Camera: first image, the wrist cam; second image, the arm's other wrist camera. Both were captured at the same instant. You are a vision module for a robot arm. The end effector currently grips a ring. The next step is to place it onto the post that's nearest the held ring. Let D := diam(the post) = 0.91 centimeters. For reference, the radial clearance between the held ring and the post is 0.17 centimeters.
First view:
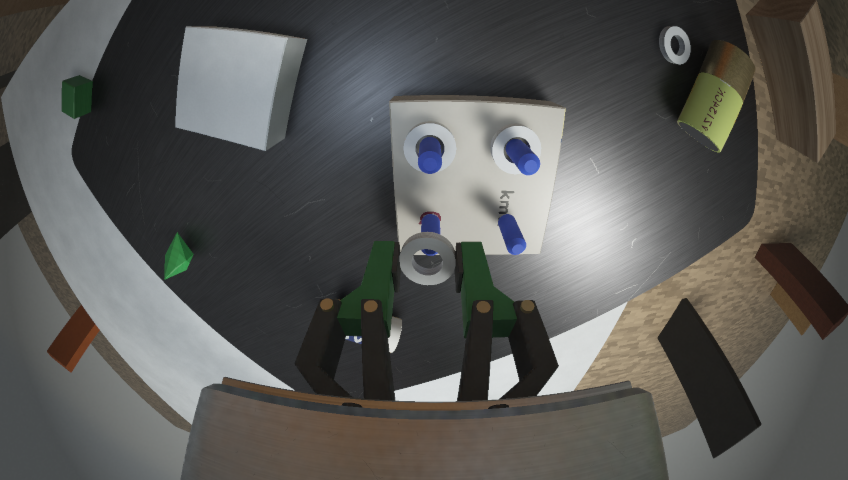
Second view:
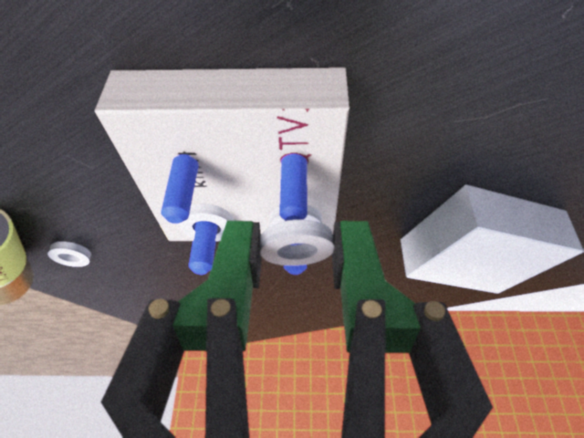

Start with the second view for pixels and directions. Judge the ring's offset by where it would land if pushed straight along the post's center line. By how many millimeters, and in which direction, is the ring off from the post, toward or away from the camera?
1 mm away from the camera
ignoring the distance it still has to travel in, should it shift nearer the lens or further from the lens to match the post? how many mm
nearer the lens, 1 mm
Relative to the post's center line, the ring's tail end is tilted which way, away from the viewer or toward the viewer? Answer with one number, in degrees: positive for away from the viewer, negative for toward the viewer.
+4
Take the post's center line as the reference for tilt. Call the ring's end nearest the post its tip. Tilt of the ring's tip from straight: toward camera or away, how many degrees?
Toward, 4°
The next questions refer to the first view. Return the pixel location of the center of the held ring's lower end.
(428, 255)
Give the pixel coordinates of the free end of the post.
(430, 249)
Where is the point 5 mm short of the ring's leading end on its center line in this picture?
(427, 262)
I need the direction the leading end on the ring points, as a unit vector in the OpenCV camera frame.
[0.09, -0.48, 0.87]
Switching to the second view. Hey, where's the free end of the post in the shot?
(293, 219)
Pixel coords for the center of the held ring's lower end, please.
(296, 236)
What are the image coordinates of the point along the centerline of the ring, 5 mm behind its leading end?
(297, 251)
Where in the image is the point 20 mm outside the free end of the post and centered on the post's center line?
(292, 277)
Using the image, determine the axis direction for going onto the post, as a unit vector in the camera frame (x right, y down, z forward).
[0.01, -0.84, 0.54]
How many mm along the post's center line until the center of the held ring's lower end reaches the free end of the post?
6 mm
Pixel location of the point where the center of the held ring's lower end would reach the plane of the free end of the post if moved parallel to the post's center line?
(296, 221)
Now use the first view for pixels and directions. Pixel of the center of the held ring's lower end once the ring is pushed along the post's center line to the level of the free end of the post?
(428, 248)
